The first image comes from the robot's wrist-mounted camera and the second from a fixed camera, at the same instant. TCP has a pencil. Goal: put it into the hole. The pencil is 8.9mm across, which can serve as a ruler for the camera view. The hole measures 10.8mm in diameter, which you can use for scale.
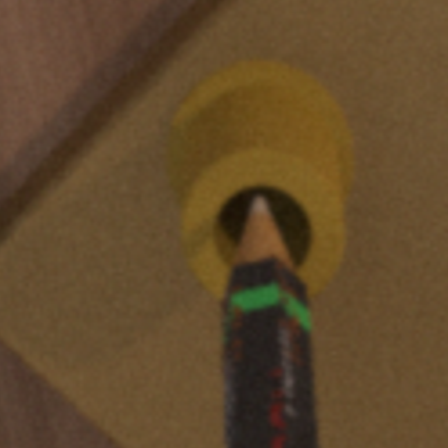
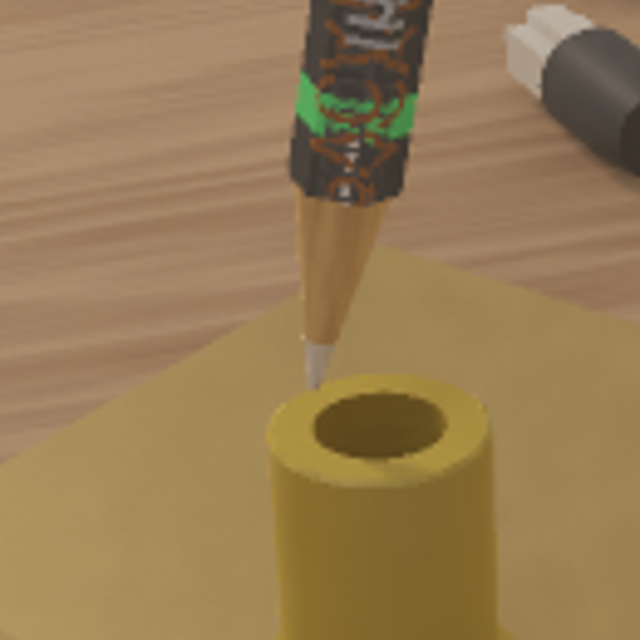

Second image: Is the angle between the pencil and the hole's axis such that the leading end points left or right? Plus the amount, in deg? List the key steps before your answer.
Leading end at [313, 387]
30 mm back along its center line: [367, 27]
If it were straight, that would be at [291, 29]
The difference has a component of 76.3 px right
At about 13.64 px/mm, that's 76.3 / 13.64 = 5.6 mm
Its tail end leans asin(5.6 / 30) = 11° that way, so its leading end points left
=> left, 11°

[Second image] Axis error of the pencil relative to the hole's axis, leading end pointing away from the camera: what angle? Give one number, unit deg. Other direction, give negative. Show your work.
If it were straight, the pencil would be seen about 61° from end-on
It's seen about 63° from end-on
Its tail end leans 63 - 61 = 2° away from the camera, so its leading end points towards the camera
=> -2

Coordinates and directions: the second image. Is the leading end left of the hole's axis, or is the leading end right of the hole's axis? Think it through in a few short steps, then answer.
Leading end at [313, 387], hole at [379, 425]
Gap along the axis ≈ 4.1 mm
Pushed straight in, it lands at [316, 433]
Its miss has a component of 63.4 px left
Scale that way ≈ 12.61 px/mm
Offset = 63.4 / 12.61 = 5.0 mm
=> left

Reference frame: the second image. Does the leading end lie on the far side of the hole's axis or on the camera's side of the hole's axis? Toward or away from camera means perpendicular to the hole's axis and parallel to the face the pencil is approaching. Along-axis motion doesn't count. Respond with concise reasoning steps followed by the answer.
The second image: leading end at [313, 387], hole at [379, 425]
The first image: leading end at [259, 201], hole at [262, 235]
Let g be the gap along the axis, d the offset away from the second image's camera, and s the offset to the right in the second image
s ≈ -5.0 mm
In the second image it looks 3.2 mm out along the axis: 0.87 g + 0.5 d + 0.01 s = 3.2
In the first image it looks -0.3 mm across the axis (right is positive): 1.0 d - 0.09 s = -0.3
Solving: g = 4.2 mm, d = -0.8 mm
=> camera's side

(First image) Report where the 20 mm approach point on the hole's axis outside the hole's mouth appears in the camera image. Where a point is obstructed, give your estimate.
[264, 306]

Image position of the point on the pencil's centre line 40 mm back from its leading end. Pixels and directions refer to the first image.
[270, 429]

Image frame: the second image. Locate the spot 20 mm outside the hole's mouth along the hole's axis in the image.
[368, 196]

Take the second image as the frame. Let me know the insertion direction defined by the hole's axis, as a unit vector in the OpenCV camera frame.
[0.08, 0.89, 0.45]

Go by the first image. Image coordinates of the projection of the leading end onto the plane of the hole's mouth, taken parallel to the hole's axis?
[258, 187]

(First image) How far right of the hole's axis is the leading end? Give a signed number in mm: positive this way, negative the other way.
-0.3
